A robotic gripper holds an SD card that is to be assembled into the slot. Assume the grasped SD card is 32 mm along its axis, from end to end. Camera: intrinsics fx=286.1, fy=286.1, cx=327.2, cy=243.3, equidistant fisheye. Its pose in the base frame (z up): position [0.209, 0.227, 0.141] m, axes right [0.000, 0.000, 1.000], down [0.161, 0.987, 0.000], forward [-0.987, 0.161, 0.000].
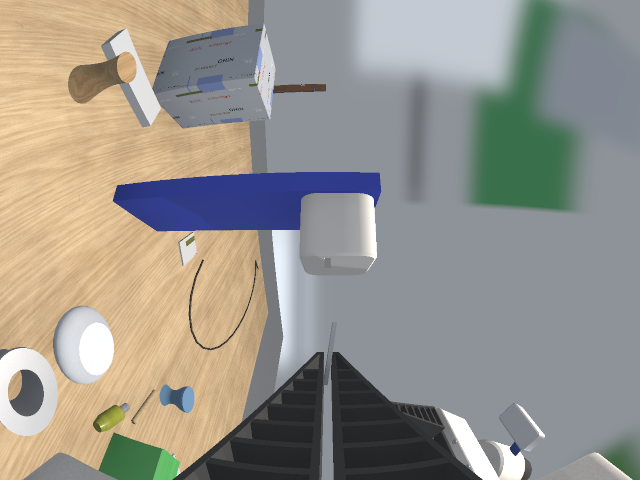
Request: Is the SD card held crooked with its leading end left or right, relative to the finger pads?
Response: right
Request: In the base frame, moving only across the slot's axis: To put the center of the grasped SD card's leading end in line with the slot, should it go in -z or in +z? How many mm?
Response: 3.7 mm -z
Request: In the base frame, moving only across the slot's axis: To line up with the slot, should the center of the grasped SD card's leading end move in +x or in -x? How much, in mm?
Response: Hard to tell from this view: somewhere between 12.0 mm -x and 1.0 mm +x. A closer look or another angle would help.
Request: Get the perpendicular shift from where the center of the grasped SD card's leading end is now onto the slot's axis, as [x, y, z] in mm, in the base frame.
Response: [-1.9, 0.9, -3.7]
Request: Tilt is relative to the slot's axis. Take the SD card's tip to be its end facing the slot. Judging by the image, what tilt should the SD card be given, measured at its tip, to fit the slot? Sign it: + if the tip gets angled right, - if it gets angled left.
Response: -8°
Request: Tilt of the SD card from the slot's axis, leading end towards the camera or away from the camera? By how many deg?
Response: 0°
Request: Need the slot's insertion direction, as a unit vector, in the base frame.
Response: [-0.44, -0.90, 0.00]
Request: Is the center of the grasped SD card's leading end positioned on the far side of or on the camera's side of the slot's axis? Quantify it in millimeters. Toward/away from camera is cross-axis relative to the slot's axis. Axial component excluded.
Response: Hard to tell from this view: probably between 10.0 mm to the camera's side and 1.0 mm to the far side. A closer look or another angle would help.
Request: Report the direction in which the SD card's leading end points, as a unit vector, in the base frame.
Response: [-0.44, -0.89, 0.15]
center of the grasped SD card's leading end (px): (334, 322)
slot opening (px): (327, 263)
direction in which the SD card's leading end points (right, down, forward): [0.15, -0.95, 0.29]
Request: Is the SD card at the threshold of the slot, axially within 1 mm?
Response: no
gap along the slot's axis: 32.6 mm
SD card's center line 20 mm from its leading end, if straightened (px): (334, 359)
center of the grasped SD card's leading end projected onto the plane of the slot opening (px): (334, 262)
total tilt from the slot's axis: 8°
